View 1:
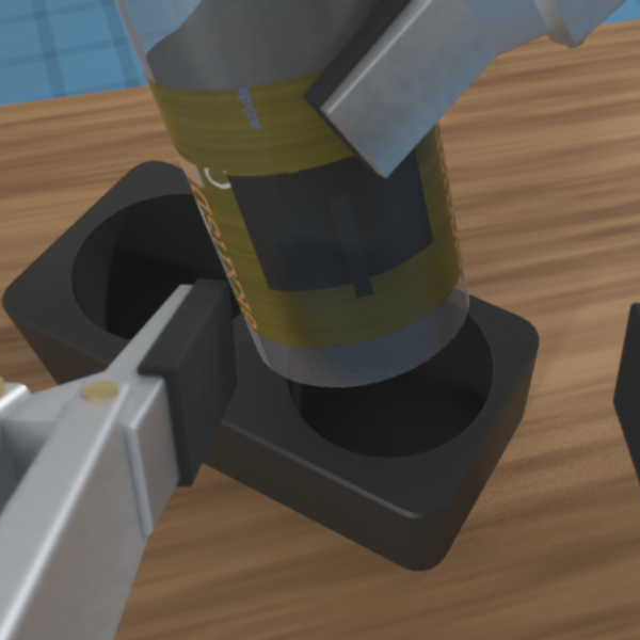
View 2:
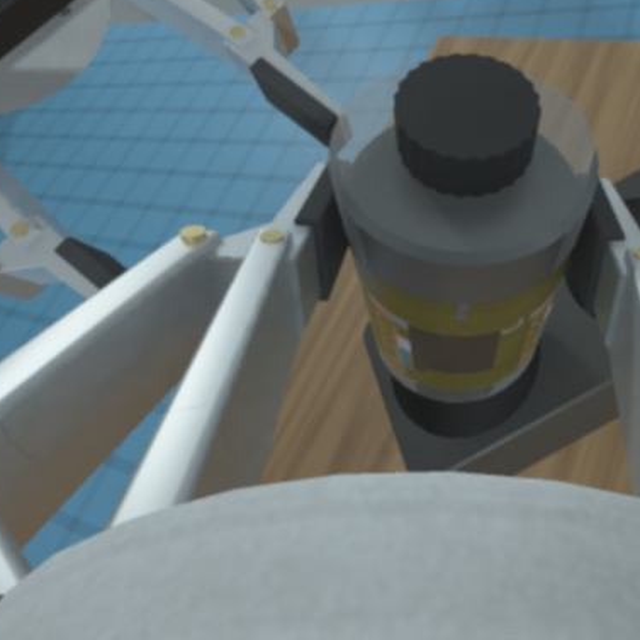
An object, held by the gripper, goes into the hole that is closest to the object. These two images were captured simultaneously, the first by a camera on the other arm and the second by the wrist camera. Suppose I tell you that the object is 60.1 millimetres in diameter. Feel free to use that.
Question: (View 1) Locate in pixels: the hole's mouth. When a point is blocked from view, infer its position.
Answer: [390, 365]
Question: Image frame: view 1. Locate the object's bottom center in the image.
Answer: [364, 319]
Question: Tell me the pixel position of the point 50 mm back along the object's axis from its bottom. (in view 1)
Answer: [315, 151]
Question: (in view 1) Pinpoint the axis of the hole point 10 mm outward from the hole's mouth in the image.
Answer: [389, 346]
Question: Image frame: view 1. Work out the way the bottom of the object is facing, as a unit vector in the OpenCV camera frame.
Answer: [0.15, 0.72, 0.68]
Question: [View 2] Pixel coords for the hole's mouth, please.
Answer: [463, 358]
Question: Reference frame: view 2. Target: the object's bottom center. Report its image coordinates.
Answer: [457, 322]
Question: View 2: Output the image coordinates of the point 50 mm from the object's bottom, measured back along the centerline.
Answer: [460, 253]
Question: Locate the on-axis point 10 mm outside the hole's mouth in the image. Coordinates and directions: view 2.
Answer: [455, 348]
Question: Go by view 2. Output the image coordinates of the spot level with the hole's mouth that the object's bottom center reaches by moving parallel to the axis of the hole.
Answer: [474, 345]
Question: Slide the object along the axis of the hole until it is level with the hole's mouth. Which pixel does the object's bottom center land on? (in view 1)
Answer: [368, 363]
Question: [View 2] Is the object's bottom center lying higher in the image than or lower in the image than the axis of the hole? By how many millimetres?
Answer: higher, 5.0 mm
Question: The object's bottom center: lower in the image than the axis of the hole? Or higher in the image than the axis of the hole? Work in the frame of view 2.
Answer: higher
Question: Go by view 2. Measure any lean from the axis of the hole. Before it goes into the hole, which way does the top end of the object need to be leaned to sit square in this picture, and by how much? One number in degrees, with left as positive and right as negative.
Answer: 20°
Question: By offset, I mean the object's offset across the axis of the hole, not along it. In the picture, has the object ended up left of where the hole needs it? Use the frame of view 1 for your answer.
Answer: Yes
